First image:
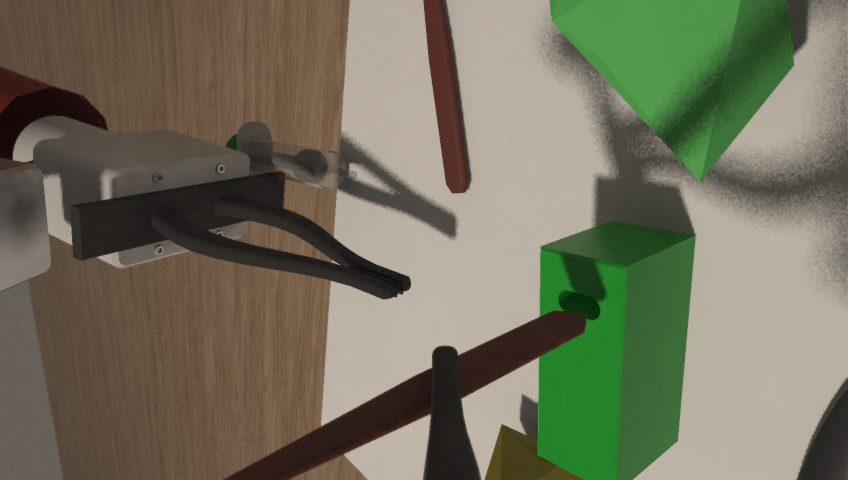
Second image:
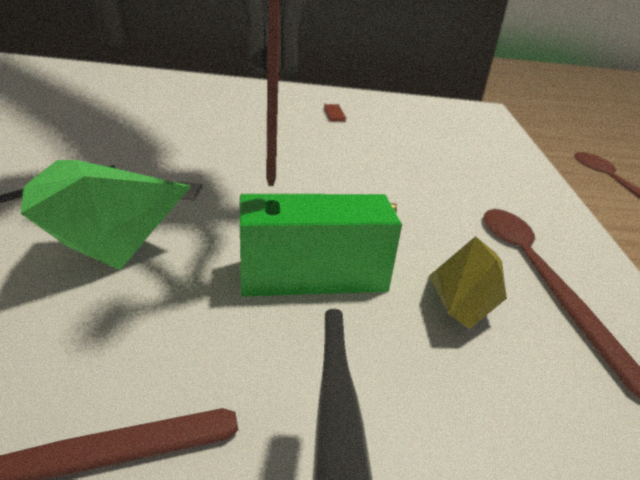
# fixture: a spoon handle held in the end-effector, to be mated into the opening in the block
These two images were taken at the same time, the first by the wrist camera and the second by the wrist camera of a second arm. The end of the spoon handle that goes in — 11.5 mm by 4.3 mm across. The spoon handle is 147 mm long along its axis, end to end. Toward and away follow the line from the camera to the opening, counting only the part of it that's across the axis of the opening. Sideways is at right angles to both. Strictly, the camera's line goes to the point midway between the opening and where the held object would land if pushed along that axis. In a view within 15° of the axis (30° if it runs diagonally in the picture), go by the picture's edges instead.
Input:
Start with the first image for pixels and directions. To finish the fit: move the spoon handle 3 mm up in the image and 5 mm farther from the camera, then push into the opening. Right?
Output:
No. Twist the spoon handle 2° counterclockwise, as seen from its tail end. Then make that move, and slide it straight in.
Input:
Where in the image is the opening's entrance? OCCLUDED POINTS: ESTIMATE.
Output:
(578, 305)
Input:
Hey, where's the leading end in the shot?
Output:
(575, 318)
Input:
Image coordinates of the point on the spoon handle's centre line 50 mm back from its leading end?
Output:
(441, 385)
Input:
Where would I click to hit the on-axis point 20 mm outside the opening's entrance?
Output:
(534, 326)
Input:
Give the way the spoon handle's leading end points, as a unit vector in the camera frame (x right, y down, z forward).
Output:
[0.73, -0.23, 0.64]
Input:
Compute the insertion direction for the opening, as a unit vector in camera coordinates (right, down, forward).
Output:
[0.73, -0.23, 0.64]
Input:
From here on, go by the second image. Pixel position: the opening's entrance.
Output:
(272, 207)
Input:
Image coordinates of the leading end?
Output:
(270, 183)
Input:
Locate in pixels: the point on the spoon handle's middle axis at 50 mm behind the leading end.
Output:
(272, 66)
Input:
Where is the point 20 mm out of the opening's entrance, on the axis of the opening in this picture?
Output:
(273, 166)
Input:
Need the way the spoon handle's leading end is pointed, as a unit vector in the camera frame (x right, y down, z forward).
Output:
[-0.07, 0.84, 0.54]
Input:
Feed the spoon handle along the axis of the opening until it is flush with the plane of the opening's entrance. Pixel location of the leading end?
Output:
(270, 201)
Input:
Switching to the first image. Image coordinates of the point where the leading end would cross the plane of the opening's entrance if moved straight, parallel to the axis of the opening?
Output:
(595, 308)
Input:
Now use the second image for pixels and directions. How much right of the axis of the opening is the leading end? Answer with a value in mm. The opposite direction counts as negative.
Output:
-1
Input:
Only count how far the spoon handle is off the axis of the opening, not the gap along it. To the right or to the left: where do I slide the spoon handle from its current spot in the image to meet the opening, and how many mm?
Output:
To the right, 1 mm
